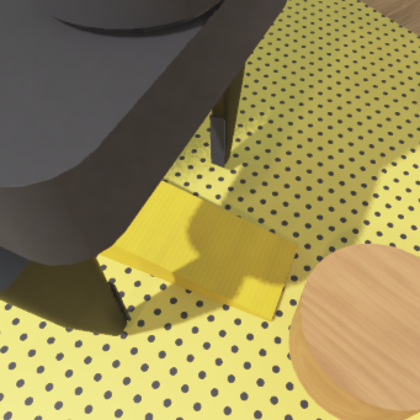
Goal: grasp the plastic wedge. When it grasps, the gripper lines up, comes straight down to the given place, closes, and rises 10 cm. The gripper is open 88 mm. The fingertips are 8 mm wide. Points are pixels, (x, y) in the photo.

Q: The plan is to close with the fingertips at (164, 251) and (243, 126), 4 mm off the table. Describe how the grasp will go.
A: A finger hits the plastic wedge on the way in.
